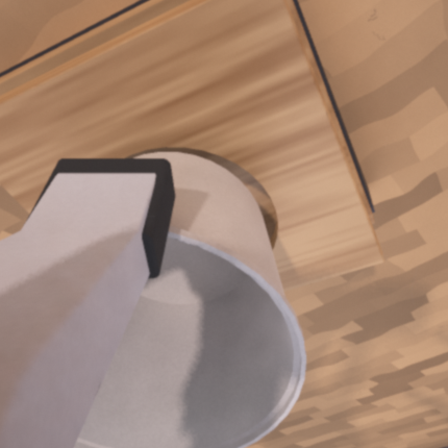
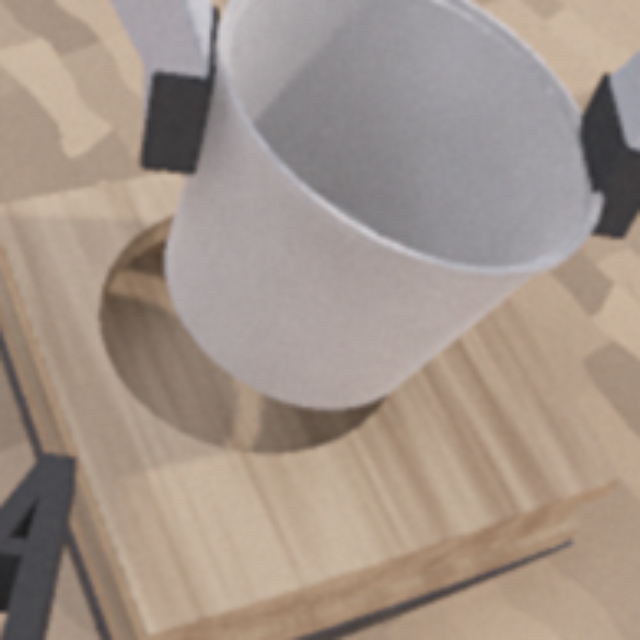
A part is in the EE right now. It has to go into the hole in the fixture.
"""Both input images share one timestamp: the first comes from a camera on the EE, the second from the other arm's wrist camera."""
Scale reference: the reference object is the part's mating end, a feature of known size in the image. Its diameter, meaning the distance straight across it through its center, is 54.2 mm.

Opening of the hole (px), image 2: (252, 320)
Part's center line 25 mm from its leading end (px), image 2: (350, 208)
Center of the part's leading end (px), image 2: (298, 288)
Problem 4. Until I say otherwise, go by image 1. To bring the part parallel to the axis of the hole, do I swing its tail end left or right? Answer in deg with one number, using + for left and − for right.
-2
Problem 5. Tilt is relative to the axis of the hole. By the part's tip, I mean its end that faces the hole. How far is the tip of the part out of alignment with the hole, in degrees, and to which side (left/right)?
2 degrees, right
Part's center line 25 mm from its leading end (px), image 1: (163, 285)
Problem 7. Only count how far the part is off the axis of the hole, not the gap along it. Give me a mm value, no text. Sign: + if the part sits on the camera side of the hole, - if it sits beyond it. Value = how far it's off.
6.7
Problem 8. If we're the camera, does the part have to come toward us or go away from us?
away from us
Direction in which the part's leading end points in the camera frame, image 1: [0.00, -0.55, 0.84]
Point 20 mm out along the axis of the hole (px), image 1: (177, 271)
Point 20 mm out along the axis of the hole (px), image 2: (271, 257)
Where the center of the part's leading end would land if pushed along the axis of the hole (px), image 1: (180, 211)
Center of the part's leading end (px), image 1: (176, 235)
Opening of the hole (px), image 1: (184, 228)
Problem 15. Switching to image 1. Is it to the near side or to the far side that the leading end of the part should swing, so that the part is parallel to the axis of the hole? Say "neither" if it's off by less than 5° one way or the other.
Near side
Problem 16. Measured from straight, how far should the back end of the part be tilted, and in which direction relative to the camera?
10°, away from the camera
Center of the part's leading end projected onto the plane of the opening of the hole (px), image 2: (286, 322)
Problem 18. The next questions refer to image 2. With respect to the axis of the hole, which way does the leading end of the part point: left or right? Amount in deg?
Left, 10°
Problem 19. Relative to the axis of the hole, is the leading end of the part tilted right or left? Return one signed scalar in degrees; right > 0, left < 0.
-10
